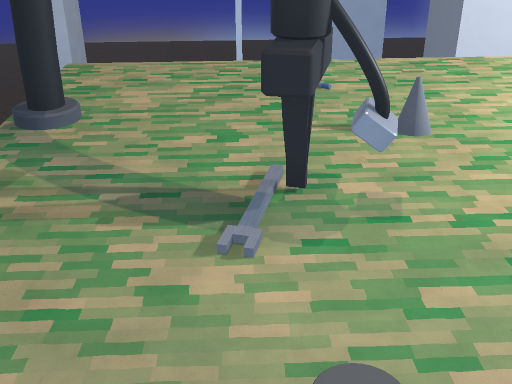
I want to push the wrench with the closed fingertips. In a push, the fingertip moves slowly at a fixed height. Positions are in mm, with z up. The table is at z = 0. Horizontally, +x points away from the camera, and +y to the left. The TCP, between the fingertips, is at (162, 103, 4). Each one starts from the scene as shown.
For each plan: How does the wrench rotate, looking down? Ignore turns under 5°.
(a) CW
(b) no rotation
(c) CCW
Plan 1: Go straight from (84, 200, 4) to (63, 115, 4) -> c
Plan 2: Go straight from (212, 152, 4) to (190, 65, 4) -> a
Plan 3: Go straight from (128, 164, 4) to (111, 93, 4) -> a
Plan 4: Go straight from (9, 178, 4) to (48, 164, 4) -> b
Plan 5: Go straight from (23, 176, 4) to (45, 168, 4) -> b
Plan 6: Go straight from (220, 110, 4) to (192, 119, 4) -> b
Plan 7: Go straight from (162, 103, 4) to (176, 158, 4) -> c
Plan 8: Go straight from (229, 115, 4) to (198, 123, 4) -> b
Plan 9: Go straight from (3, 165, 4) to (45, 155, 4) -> b
